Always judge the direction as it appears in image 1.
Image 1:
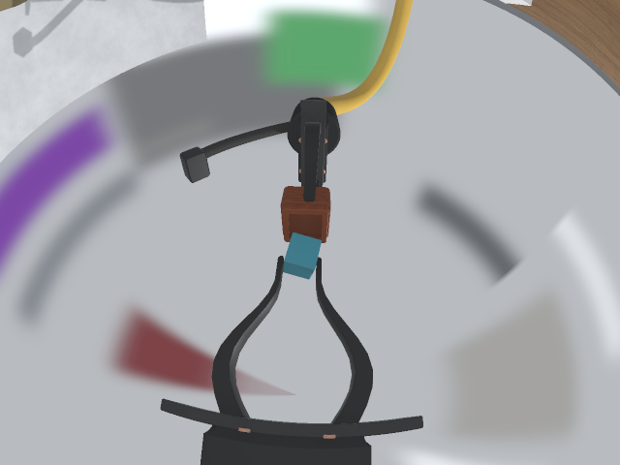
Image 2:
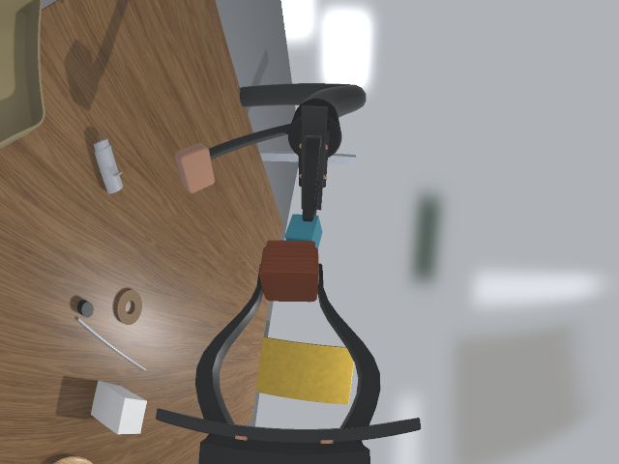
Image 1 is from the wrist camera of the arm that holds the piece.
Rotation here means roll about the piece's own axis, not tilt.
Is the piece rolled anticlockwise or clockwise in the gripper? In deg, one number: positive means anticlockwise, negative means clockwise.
-10
